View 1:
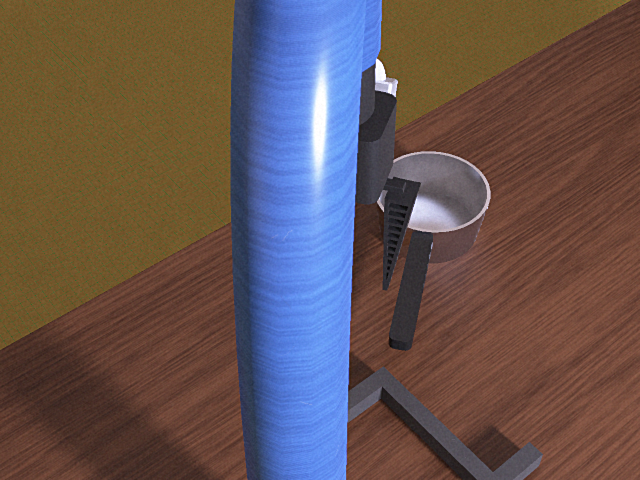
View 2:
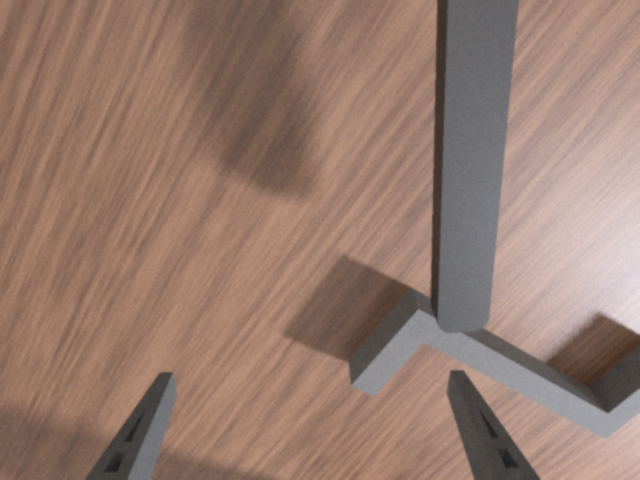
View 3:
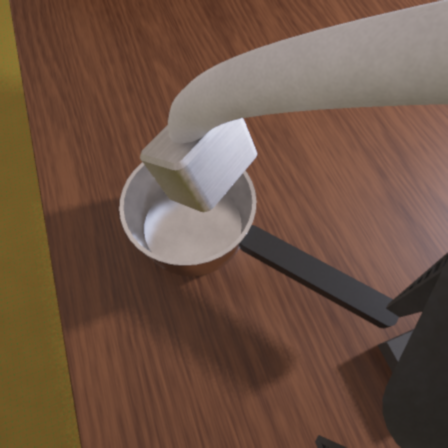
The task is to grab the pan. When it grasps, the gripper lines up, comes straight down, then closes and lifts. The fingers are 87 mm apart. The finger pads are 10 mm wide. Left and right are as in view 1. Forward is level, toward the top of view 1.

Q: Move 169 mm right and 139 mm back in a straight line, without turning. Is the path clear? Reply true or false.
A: true
